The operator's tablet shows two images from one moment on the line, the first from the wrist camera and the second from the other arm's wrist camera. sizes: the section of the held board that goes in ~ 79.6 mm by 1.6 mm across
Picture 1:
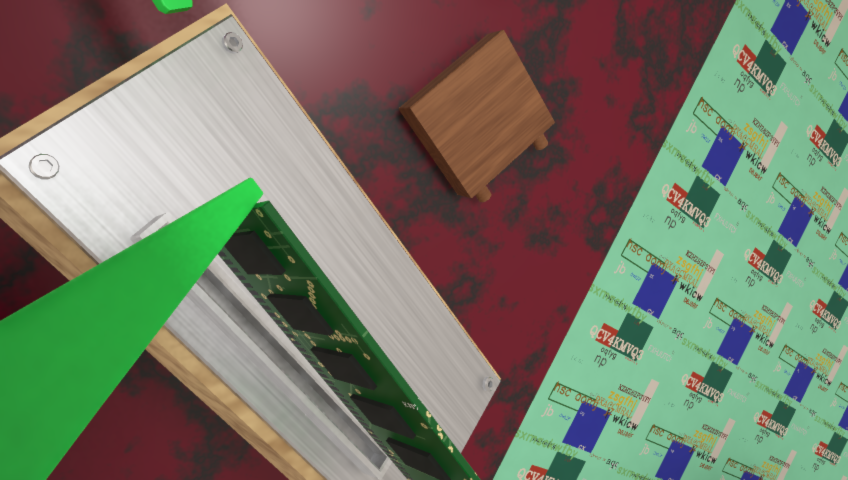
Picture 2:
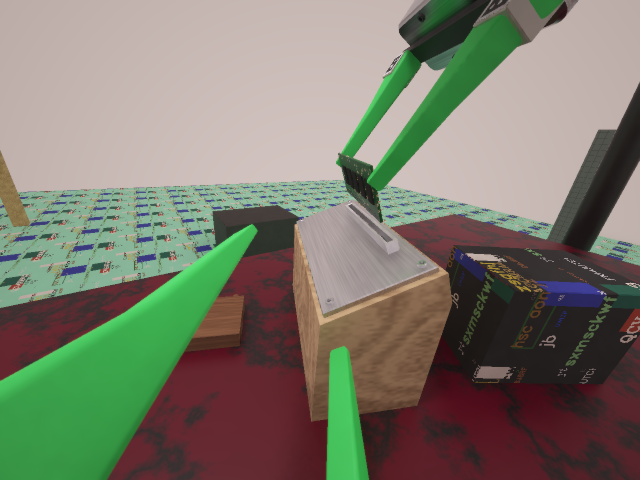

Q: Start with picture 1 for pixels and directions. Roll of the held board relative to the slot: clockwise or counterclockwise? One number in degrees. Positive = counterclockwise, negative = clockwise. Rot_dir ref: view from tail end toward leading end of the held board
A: -2.7
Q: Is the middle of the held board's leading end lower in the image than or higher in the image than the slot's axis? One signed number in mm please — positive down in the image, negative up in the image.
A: -1
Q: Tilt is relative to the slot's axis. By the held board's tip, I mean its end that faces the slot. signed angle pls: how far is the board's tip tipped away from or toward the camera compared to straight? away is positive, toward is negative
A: +1.5°
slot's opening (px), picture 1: (287, 362)
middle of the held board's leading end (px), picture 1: (314, 364)
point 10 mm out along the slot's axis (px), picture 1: (309, 366)
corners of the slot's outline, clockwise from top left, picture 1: (153, 236), (167, 224), (388, 457), (380, 469)
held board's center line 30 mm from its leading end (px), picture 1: (399, 386)
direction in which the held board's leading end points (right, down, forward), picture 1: [-0.65, 0.04, 0.76]
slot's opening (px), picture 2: (365, 218)
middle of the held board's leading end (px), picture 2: (361, 203)
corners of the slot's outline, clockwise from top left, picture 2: (347, 205), (351, 203), (393, 239), (387, 241)
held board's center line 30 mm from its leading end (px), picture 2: (351, 161)
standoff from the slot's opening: 12 mm
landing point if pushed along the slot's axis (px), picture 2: (365, 219)
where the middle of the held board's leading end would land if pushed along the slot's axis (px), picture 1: (286, 359)
